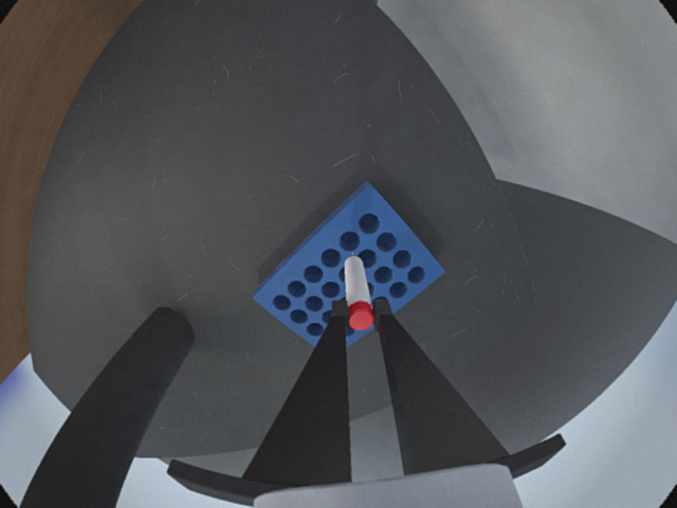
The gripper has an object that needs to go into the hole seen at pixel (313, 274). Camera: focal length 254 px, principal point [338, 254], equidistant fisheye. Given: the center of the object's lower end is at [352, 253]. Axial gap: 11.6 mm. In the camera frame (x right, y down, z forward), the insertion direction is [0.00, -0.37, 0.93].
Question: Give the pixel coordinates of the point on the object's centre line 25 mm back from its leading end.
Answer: [353, 265]

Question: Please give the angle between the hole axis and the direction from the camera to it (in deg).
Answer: 27

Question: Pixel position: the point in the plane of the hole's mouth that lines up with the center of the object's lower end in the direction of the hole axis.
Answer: [351, 249]

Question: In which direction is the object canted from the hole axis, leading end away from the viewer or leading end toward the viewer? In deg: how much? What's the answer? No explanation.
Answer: 0 degrees

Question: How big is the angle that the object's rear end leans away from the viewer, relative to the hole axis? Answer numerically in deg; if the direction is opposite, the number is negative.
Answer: 0

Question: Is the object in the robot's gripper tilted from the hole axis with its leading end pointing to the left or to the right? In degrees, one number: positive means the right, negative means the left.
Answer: 0

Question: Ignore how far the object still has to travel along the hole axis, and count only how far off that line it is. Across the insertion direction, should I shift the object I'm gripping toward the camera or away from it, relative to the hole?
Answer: I should shift it away from the camera.
